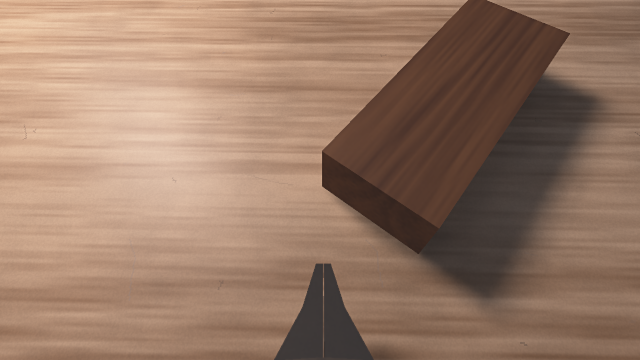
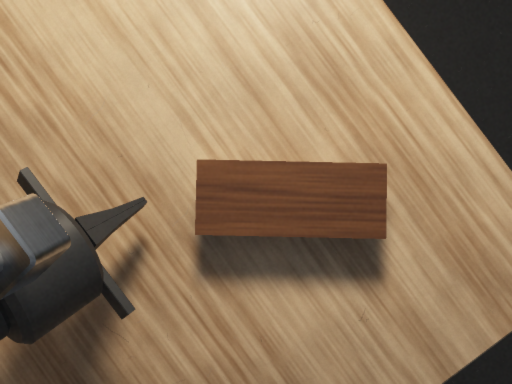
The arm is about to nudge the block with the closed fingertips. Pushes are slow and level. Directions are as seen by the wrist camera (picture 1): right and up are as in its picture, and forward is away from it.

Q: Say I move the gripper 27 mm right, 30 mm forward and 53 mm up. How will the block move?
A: It slides, and turns clockwise by about 10° (seen from above).

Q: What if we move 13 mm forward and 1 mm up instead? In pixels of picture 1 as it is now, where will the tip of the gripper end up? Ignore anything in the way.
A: (323, 261)

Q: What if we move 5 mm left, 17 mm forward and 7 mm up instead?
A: (310, 244)
